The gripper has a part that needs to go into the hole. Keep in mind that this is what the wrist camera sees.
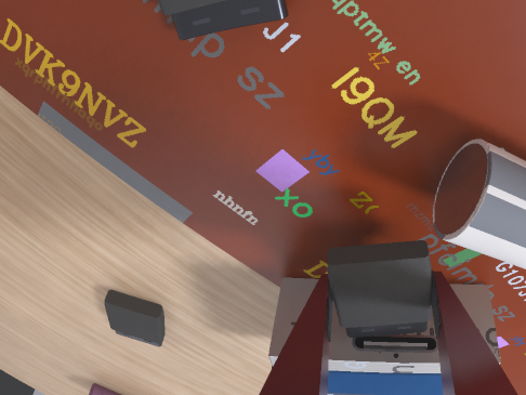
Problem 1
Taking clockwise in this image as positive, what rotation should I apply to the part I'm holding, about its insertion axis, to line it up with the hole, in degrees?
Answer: +2°
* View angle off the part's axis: 38 degrees
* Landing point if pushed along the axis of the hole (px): (386, 335)

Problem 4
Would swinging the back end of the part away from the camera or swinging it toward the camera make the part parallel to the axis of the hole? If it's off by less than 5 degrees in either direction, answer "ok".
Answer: Toward

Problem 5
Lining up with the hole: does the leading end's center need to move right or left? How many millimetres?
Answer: Right, 4.3 mm
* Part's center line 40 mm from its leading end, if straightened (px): (394, 267)

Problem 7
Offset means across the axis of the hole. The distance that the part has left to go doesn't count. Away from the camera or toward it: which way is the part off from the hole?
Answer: away
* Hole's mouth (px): (395, 343)
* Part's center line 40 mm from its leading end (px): (377, 255)
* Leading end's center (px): (386, 330)
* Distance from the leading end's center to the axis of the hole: 5.3 mm
